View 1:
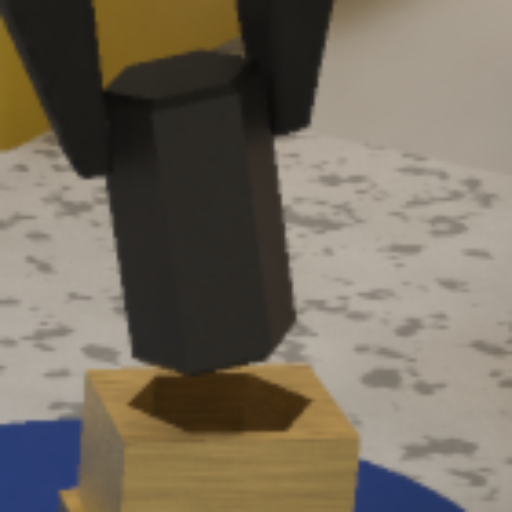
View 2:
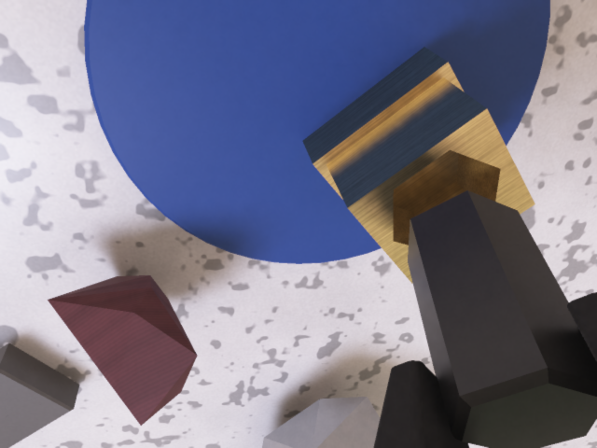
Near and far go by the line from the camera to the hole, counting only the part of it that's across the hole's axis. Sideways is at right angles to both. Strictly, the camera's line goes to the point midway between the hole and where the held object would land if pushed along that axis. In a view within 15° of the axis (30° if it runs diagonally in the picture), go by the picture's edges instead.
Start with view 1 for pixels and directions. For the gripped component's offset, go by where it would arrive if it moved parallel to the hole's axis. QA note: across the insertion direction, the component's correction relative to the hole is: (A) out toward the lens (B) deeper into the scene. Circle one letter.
B
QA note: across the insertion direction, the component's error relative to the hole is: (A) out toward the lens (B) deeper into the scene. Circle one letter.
A
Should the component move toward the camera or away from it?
away
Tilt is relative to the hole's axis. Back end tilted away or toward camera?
toward
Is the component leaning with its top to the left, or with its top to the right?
Top to the left
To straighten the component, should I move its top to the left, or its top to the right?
Top to the right
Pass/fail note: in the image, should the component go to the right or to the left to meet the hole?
To the right
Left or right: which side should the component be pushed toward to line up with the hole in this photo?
right
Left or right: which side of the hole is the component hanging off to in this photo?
left
